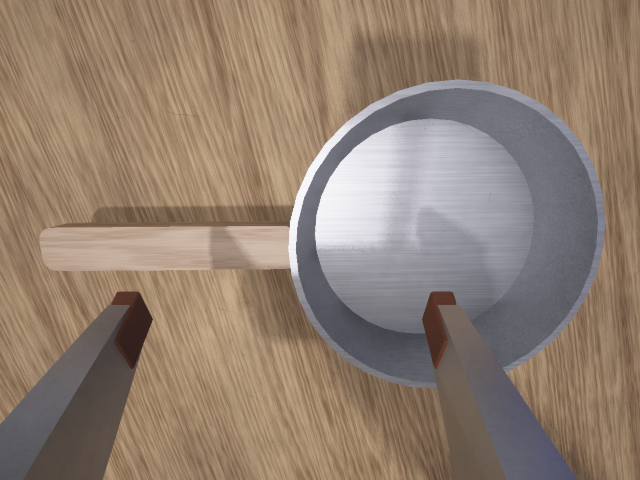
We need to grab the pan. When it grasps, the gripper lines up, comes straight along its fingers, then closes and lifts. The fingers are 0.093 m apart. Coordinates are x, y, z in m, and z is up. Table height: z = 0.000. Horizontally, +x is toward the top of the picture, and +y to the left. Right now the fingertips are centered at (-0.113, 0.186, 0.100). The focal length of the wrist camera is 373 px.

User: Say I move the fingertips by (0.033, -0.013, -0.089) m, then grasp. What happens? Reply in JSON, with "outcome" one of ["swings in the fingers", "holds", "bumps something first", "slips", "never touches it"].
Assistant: {"outcome": "bumps something first"}
